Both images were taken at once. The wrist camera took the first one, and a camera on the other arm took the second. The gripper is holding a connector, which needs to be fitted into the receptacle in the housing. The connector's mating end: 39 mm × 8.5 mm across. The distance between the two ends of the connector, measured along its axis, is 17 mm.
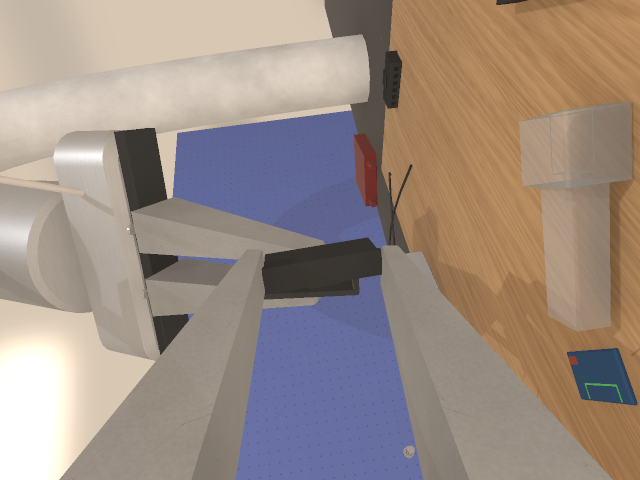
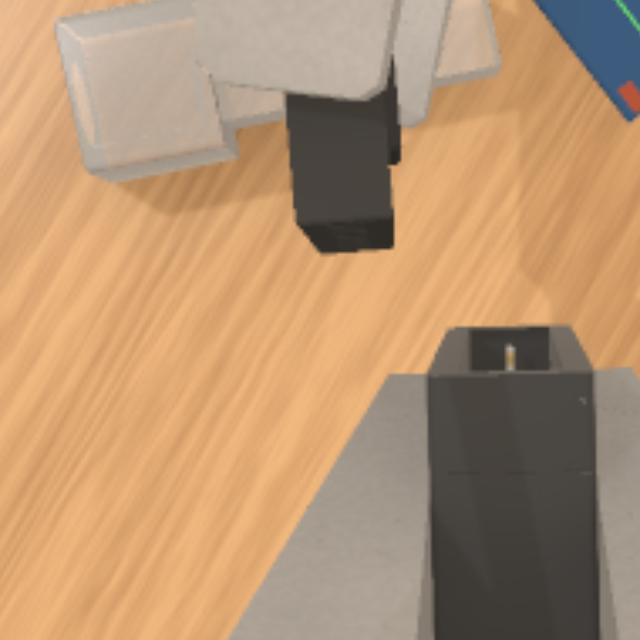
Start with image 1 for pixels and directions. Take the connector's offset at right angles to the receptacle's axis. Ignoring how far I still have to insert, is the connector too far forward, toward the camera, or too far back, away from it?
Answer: It's too far forward.

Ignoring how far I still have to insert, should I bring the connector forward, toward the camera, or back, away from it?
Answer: I should bring it back.

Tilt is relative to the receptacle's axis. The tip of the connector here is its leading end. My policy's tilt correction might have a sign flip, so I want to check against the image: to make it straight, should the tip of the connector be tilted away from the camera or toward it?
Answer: The tip should be tilted toward the camera.

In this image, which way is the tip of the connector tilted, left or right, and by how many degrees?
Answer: Left, 5 degrees

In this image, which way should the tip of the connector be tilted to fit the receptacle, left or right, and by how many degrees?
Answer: Right, 5 degrees

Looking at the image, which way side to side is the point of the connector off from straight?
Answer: Left

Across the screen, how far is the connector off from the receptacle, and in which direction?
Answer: 4.7 mm to the right

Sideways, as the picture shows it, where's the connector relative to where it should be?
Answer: Too far right

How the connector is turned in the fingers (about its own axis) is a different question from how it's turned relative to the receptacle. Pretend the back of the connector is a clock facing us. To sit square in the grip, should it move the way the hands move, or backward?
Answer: It should move the way the hands move, 6°.

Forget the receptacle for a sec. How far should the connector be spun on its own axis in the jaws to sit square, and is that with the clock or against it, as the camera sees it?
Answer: 6 degrees with the clock

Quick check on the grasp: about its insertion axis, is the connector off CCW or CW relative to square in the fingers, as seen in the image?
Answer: CCW

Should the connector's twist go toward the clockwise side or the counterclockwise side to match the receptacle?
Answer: clockwise

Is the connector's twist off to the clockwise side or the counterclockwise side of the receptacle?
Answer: counterclockwise
